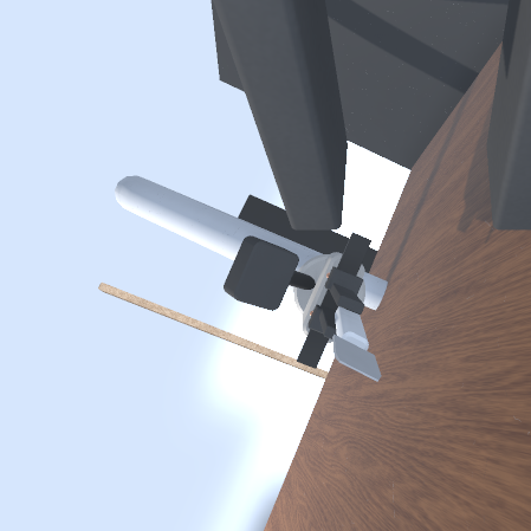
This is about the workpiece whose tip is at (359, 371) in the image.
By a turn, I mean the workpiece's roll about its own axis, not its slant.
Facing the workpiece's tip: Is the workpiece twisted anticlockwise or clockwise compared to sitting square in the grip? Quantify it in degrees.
Clockwise, 6°
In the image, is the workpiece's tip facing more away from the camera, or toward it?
Toward
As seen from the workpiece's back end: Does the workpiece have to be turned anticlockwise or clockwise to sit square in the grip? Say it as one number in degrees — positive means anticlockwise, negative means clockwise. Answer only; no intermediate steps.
-6
